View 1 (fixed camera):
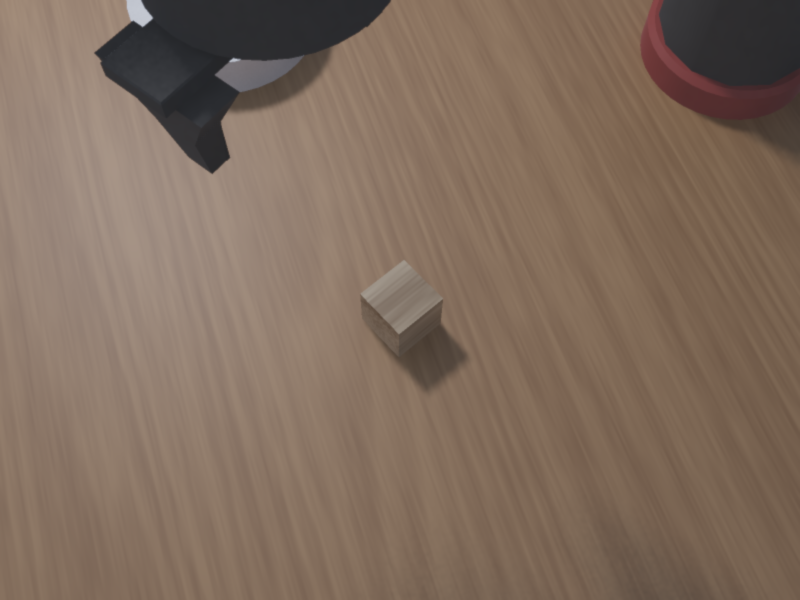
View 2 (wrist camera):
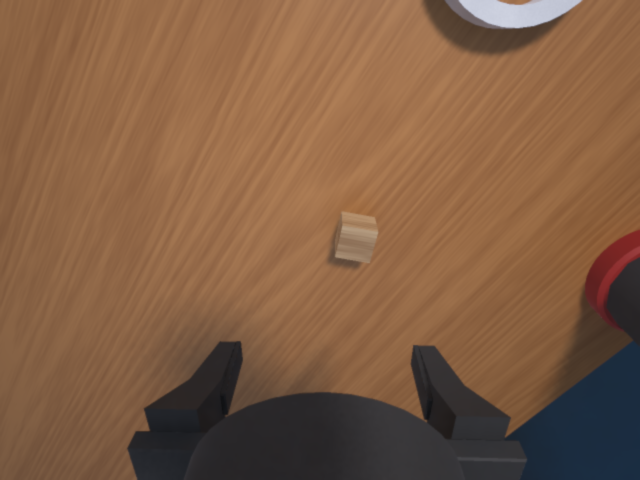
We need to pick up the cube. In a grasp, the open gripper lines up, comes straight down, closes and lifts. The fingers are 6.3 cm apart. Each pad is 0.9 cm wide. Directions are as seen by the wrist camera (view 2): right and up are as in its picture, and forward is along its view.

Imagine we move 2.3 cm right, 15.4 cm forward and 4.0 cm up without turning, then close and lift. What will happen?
It's held firmly, and lifts cleanly.

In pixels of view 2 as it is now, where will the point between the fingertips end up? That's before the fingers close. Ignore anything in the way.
(353, 242)

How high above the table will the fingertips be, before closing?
1.3 cm

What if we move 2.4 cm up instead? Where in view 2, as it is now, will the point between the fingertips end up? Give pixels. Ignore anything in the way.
(326, 288)

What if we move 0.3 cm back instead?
(326, 354)

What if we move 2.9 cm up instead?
(326, 273)

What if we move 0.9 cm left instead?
(301, 352)

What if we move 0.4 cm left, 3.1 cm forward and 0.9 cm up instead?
(316, 311)

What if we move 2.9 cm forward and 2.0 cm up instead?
(325, 289)

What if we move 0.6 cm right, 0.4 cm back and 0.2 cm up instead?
(343, 348)

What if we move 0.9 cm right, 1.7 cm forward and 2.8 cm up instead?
(346, 272)
